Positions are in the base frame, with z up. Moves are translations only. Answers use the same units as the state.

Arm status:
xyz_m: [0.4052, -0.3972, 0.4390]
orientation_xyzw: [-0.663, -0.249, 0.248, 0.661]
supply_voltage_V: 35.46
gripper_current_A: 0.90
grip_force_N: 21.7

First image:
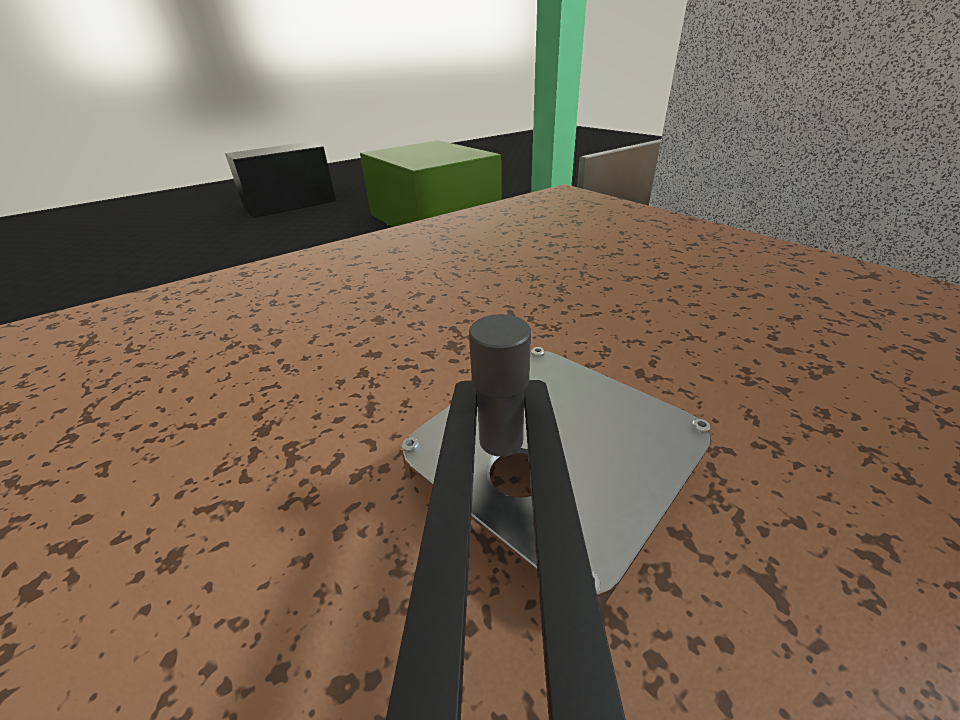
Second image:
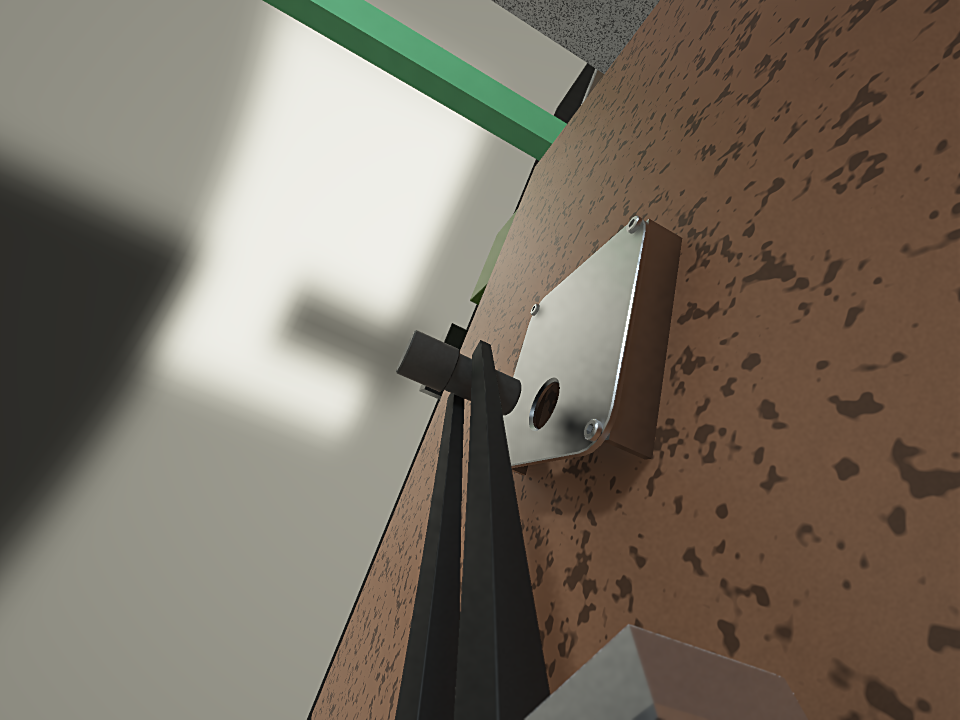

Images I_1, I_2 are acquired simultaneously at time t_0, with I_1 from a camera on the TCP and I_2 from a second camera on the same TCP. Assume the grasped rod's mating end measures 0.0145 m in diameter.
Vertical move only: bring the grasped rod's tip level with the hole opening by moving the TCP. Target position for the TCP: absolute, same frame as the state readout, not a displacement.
[0.4052, -0.3972, 0.4295]
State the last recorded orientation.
[-0.663, -0.249, 0.248, 0.661]
